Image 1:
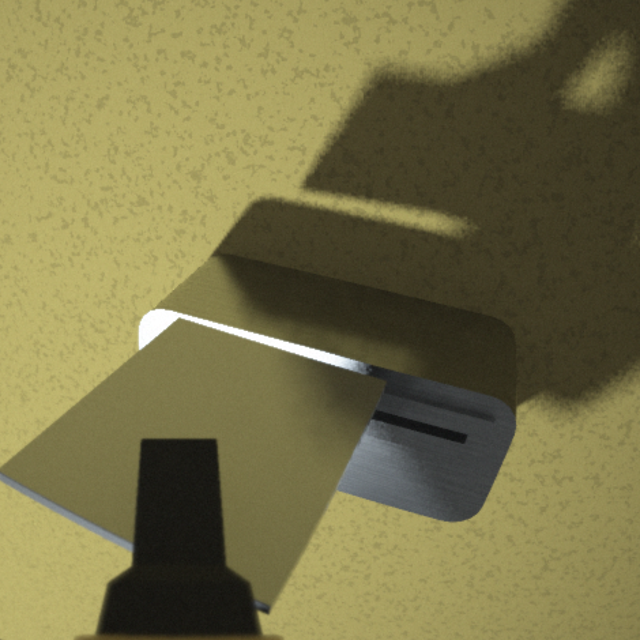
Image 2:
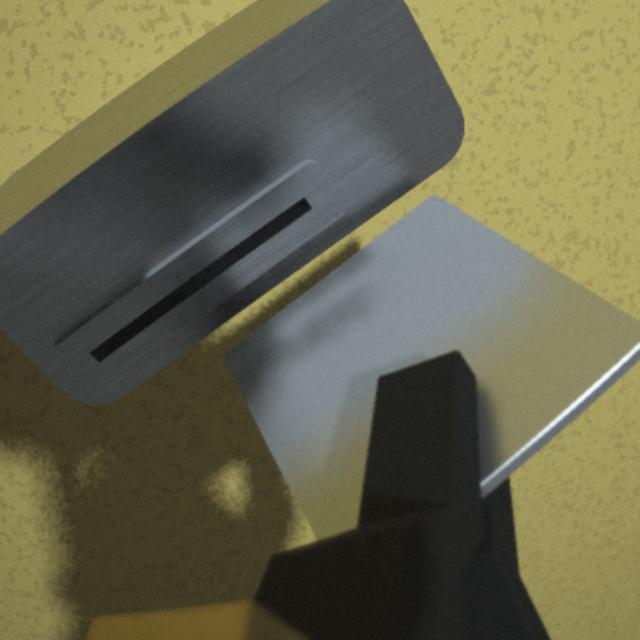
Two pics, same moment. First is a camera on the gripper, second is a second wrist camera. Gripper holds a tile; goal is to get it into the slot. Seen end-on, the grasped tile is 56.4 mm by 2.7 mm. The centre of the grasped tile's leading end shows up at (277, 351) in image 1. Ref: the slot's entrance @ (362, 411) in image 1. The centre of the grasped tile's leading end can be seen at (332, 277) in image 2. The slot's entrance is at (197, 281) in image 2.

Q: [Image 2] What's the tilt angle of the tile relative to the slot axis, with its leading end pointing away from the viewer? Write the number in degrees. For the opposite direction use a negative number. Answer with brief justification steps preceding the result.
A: If it were straight, the tile would be seen about 31° from end-on
It's seen about 31° from end-on
Its tail end leans 31 - 31 = 0°
Answer: 0
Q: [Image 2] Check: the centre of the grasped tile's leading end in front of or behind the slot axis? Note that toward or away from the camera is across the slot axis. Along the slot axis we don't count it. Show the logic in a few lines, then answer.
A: Image 2: leading end at (332, 277), slot at (197, 281)
Image 1: leading end at (277, 351), slot at (362, 411)
Let g be the gap along the axis, d the offset away from image 2's camera, and s the offset to the right in image 2
s ≈ 25.7 mm
In image 2 it looks 7.5 mm out along the axis: 0.46 g + 0.88 d - 0.16 s = 7.5
In image 1 it looks -6.5 mm out along the axis: 0.6 g - 0.79 d - 0.06 s = -6.5
Solving: g = 5.4 mm, d = 10.4 mm
Answer: behind
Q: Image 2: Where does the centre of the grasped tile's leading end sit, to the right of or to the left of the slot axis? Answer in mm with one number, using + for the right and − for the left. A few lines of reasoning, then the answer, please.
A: Leading end at (332, 277), slot at (197, 281)
Gap along the axis ≈ 5.6 mm
Pushed straight in, it lands at (324, 266)
Its miss has a component of 120.5 px to the right
Scale that way ≈ 4.69 px/mm
Offset = 120.5 / 4.69 = 25.7 mm
Answer: 25.7
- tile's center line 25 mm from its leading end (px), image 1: (233, 406)
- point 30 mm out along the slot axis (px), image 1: (332, 487)
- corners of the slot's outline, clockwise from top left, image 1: (261, 377), (468, 434), (464, 444), (260, 387)
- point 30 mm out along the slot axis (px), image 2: (222, 357)
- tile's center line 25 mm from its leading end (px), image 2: (380, 330)
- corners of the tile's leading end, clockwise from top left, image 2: (223, 354), (433, 193), (438, 202), (230, 362)
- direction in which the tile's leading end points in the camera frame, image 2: [-0.47, -0.28, 0.83]
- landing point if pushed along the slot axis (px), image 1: (284, 341)
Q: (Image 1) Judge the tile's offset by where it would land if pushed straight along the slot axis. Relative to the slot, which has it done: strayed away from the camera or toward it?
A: toward
